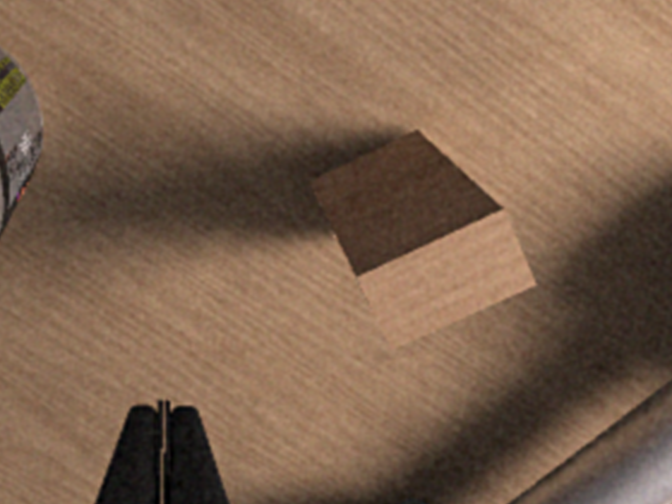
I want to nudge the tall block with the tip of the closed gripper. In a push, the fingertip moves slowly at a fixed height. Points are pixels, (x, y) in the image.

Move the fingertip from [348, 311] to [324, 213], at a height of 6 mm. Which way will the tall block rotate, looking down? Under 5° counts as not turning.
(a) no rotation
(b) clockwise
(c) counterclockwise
b
